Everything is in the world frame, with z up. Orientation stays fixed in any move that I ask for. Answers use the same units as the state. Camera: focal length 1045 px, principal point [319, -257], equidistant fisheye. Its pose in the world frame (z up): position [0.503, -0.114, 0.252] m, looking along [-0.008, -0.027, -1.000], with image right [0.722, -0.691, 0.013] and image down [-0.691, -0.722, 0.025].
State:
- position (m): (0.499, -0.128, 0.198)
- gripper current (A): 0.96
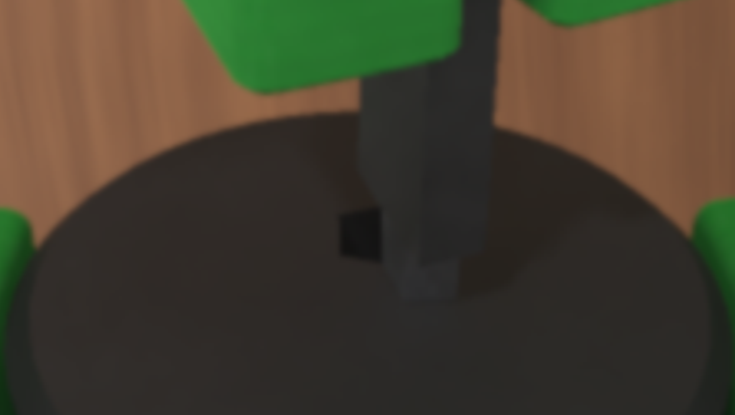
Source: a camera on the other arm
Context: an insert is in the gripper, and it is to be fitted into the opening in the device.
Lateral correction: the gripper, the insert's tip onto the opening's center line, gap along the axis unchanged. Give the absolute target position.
(0.498, -0.125, 0.193)
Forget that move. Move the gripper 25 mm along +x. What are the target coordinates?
(0.524, -0.128, 0.198)
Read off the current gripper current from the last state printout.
0.96 A
